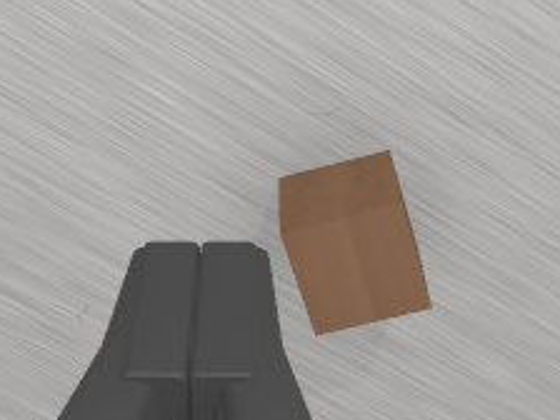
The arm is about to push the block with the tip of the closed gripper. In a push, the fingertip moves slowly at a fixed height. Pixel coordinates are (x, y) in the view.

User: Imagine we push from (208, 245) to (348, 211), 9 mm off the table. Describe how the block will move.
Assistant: It slides, and turns clockwise by about 40° (seen from above).
